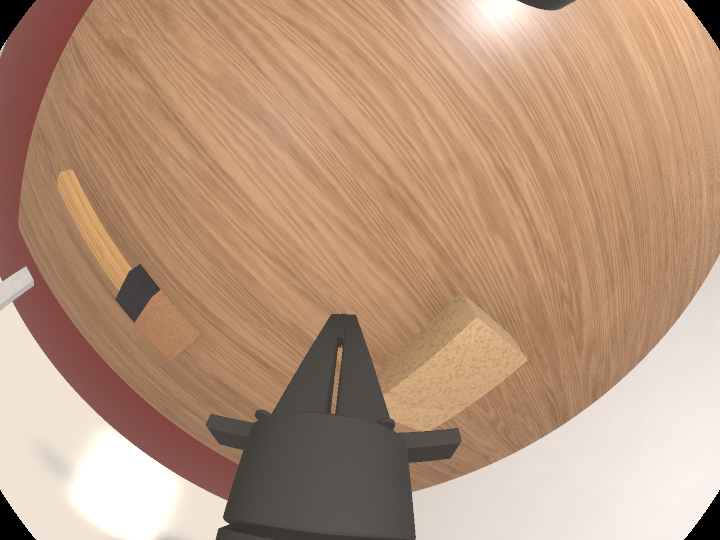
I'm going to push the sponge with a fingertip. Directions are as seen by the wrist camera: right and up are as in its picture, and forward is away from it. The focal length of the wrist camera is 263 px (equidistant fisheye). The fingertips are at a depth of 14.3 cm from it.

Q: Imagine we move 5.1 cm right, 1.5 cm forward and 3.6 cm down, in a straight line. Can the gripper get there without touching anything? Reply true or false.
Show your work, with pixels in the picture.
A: Path of the gripper's tip: [343, 318] to [425, 366]
Height above the table: 1.4 cm to 1.4 cm
After 4.2 cm, a finger hits the sponge at [416, 370].
Answer: false
